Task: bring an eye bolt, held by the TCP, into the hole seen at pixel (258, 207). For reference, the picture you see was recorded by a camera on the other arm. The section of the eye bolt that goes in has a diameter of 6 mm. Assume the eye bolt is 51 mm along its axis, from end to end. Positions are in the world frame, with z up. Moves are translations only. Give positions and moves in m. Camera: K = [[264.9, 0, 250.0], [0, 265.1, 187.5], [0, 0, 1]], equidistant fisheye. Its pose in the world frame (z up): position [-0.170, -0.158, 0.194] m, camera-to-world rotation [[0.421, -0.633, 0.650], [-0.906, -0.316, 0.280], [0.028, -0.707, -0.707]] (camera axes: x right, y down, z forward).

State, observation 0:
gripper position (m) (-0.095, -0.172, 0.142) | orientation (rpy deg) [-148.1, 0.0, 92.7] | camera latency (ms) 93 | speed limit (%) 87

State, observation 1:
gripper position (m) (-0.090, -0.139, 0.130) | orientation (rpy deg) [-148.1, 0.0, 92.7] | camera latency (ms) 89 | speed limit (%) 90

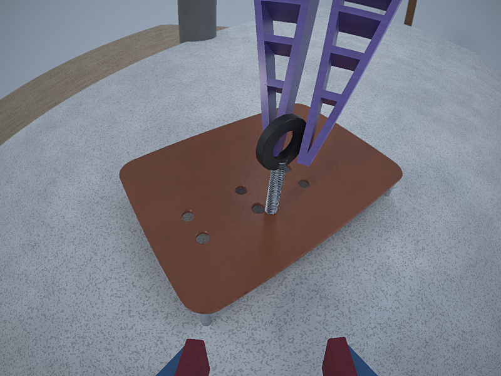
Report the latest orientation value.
[-148.1, 0.0, 92.7]
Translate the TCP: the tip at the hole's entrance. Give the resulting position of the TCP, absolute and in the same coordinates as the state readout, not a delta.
(-0.091, -0.133, 0.130)
